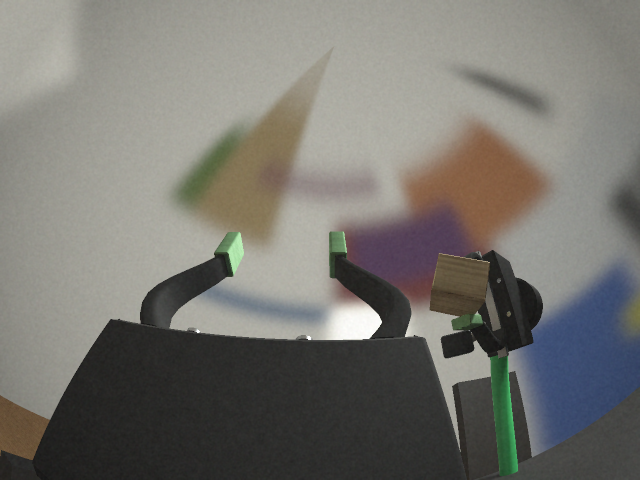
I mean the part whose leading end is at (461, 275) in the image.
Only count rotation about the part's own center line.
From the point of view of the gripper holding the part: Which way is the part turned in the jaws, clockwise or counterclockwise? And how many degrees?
25° counterclockwise
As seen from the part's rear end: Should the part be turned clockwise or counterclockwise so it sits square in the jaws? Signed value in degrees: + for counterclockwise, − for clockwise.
-25
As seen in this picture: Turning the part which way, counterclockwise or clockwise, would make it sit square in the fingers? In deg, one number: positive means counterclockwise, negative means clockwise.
+25
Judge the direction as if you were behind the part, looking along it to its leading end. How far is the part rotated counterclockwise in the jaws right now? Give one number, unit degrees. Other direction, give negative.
+25
